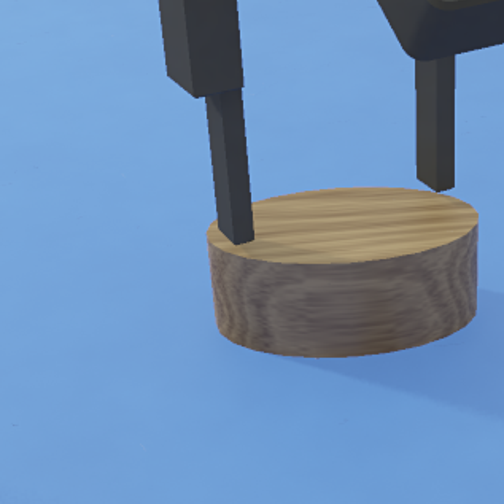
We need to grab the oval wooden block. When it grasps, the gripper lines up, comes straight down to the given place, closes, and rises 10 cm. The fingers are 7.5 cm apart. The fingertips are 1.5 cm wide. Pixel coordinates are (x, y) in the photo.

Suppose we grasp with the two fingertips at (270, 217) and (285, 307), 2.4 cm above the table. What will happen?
It's held firmly, and lifts cleanly.
